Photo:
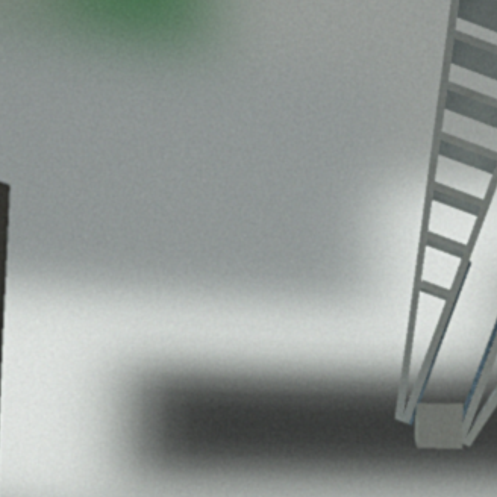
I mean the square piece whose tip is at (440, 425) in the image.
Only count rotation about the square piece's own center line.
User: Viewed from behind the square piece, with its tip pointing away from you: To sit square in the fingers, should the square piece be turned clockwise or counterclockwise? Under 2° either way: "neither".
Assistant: counterclockwise

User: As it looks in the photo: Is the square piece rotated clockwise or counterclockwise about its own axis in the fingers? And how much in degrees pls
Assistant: 20° counterclockwise
